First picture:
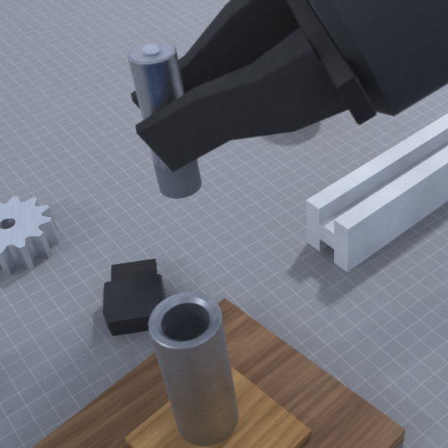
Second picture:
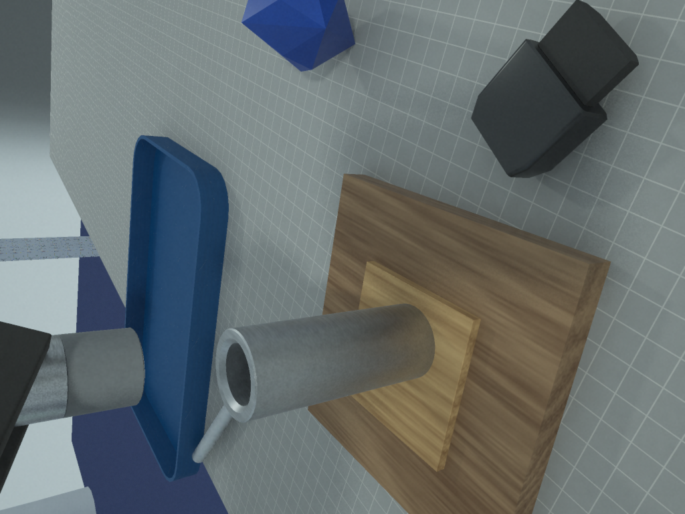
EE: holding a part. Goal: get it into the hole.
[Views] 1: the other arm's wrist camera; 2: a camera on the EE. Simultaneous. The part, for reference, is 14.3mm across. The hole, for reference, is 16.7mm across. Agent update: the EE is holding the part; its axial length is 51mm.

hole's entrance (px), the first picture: x=184, y=318
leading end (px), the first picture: x=180, y=186
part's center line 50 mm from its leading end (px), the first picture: x=151, y=51
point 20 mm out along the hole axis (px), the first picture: x=175, y=278
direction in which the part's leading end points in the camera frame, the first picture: [0.05, 0.76, 0.65]
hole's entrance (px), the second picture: x=234, y=375
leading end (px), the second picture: x=133, y=365
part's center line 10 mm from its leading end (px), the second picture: x=75, y=373
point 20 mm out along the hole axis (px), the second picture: x=157, y=390
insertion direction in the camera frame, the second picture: [0.81, -0.06, 0.59]
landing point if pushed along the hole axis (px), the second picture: x=285, y=340
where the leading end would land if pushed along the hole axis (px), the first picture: x=194, y=253

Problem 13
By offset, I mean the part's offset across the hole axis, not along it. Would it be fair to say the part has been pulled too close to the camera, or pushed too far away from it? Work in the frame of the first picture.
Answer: pushed

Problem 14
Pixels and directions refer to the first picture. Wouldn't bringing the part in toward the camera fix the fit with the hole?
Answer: Yes

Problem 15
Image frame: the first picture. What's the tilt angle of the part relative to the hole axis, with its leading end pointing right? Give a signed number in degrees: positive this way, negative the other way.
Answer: 1

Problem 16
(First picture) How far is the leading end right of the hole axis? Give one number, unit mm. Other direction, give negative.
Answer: 7.8

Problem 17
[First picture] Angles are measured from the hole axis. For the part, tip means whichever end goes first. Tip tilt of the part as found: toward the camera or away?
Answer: As found, the tip is tilted 2° toward the camera.
